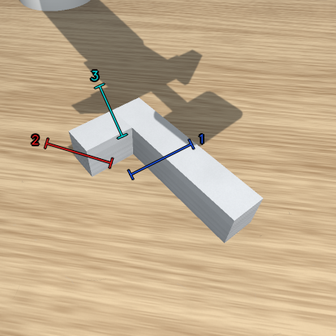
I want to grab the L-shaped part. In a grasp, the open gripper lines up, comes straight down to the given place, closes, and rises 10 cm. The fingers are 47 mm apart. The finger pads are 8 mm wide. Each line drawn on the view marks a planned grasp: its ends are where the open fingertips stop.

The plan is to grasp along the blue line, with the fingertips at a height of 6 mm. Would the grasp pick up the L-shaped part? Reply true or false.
true
